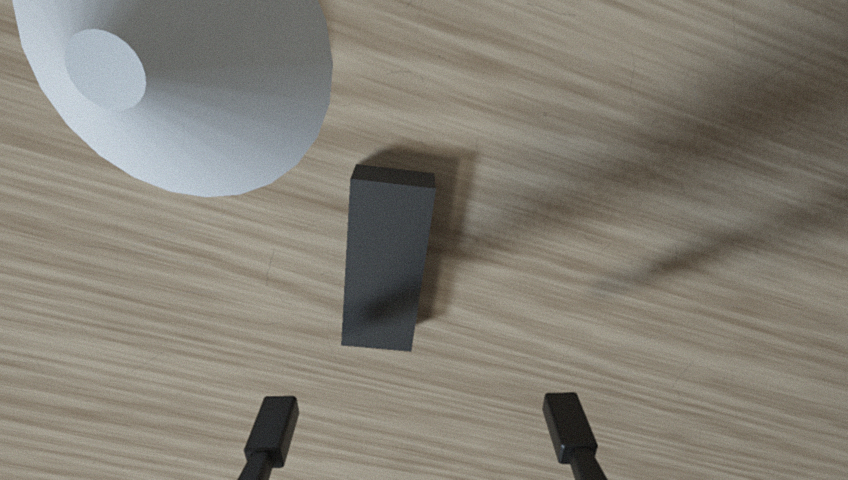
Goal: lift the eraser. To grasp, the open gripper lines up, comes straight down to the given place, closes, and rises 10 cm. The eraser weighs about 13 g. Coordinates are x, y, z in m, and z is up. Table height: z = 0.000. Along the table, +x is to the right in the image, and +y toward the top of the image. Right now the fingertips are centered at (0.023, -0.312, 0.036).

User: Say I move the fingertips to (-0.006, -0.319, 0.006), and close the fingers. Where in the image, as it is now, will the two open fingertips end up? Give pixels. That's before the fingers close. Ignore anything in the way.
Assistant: (238, 351) and (434, 348)

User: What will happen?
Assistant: The fingers miss it, and close on air.

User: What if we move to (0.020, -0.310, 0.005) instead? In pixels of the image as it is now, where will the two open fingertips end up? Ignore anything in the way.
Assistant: (314, 326) and (514, 324)
